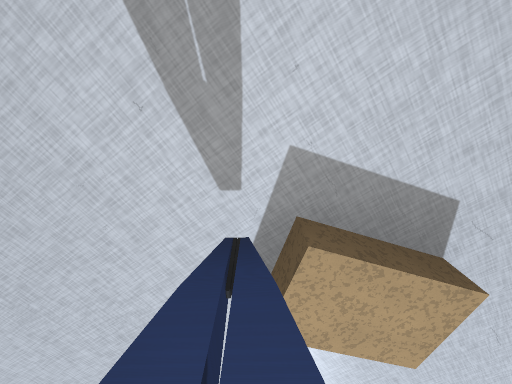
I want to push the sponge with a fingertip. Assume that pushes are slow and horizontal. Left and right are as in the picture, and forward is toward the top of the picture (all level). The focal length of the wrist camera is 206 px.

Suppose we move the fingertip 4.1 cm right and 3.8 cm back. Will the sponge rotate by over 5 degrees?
Yes
